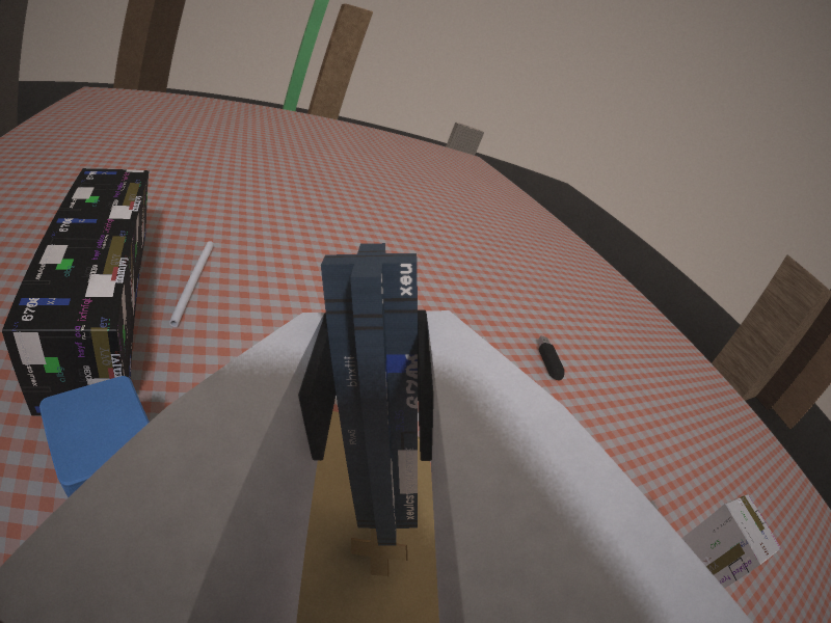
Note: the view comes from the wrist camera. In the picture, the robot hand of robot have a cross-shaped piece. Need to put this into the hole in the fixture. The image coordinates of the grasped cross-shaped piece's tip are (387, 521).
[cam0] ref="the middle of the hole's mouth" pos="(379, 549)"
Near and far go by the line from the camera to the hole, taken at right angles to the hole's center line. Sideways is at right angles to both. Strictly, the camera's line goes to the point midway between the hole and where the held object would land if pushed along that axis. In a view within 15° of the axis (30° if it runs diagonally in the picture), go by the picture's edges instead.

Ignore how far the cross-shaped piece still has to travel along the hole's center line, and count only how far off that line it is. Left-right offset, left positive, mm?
3.2 mm

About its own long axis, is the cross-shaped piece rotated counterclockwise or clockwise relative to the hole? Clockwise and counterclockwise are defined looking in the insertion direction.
Clockwise

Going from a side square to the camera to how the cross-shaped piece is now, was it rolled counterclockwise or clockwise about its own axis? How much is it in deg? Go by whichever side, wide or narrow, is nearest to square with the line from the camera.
Clockwise, 5 degrees

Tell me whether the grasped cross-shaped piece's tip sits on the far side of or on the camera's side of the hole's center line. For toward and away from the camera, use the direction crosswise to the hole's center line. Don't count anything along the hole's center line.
Far side

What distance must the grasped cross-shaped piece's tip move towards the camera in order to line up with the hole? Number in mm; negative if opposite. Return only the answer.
4.5

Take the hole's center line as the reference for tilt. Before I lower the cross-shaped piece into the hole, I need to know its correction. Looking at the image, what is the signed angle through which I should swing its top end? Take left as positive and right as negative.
-20°
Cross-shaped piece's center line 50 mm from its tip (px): (378, 407)
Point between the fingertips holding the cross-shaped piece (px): (377, 341)
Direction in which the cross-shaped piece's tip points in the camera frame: [0.00, 0.88, 0.47]

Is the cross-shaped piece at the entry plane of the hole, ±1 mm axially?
No
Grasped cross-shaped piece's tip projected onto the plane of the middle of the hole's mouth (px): (378, 535)
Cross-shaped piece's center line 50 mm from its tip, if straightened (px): (447, 429)
